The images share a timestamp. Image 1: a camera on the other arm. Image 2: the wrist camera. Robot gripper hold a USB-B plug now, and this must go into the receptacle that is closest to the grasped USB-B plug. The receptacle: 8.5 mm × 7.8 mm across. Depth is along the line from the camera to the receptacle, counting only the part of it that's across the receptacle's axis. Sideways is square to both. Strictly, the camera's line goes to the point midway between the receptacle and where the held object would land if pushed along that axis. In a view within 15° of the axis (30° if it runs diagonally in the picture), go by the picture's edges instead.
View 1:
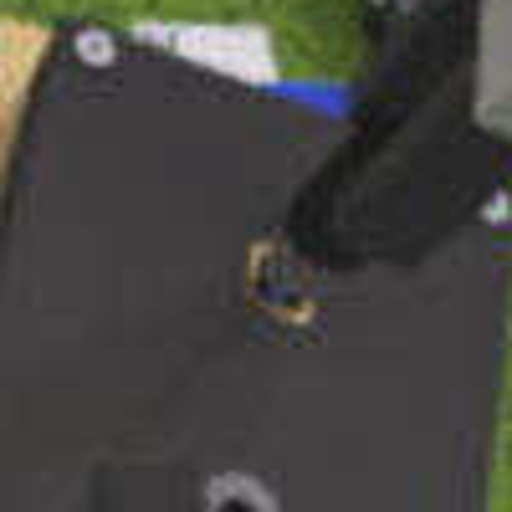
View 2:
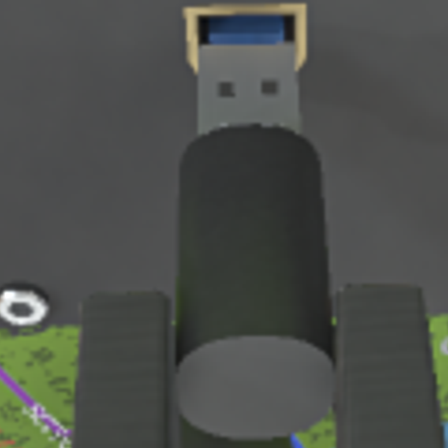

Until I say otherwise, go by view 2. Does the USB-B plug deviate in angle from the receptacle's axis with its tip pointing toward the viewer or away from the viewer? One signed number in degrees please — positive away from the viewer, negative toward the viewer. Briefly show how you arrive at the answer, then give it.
Tip at [248, 76]
30 mm back along its center line: [255, 360]
If it were straight, that would be at [256, 360]
The difference has a component of 0.4 px toward the viewer
At about 8.34 px/mm, that's 0.4 / 8.34 = 0.0 mm
Its rear end leans asin(0.0 / 30) = 0° that way
Answer: 0

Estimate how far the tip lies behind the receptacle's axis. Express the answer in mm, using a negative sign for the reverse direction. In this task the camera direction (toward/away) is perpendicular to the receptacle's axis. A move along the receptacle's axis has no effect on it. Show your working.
View 2: tip at [248, 76], receptacle at [247, 49]
View 1: tip at [290, 270], receptacle at [281, 280]
Let g be the gap along the axis, d the offset away from view 2's camera, and s the offset to the right in view 2
s ≈ 0.0 mm
In view 2 it looks 2.2 mm out along the axis: 0.64 g + 0.77 d = 2.2
In view 1 it looks 1.8 mm out along the axis: 0.57 g - 0.41 d - 0.71 s = 1.8
Solving: g = 3.3 mm, d = 0.1 mm
Answer: 0.1

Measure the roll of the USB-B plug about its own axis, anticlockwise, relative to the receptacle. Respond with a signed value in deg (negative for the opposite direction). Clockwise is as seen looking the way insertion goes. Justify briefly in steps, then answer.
Across its tip, its midline runs from [201, 77] to [294, 75]
Matched to the receptacle, that would run from [201, 77] to [294, 75]
So it's rolled about 0°
Answer: 0

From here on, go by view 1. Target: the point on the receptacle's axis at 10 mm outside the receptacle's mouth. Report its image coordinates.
[311, 250]

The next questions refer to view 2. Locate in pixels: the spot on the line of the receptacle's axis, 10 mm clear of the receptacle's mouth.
[249, 129]

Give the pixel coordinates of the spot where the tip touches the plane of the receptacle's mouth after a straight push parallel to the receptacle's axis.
[247, 51]

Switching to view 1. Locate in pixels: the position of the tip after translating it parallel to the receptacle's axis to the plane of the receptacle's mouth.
[280, 280]
